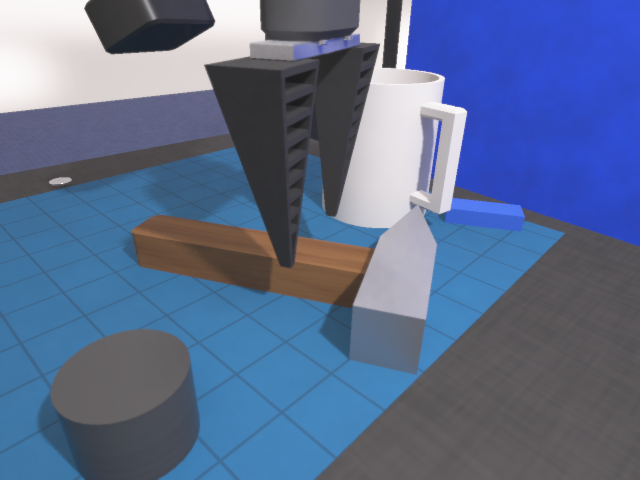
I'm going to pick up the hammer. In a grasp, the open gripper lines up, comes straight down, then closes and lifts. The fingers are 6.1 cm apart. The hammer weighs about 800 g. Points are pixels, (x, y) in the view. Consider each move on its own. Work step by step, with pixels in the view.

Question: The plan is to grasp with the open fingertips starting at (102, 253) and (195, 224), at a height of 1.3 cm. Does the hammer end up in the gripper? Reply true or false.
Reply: Way in: clear.
The fingers overlap it by 1.1 cm from their tips.
They meet a corner or a slope.
That's too steep for friction to hold.
Answer: false

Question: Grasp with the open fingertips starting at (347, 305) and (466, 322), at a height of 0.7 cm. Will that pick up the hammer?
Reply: Way in: clear.
The fingers overlap it by 2.4 cm from their tips.
Width at the pads: 3.1 cm
Once gripped, the pads press on it head-on.
Weight: about 800 g
Center of mass: (388, 280), 1.8 cm horizontally from the middle of where it's gripped
The pads can hold that.
Answer: Yes.
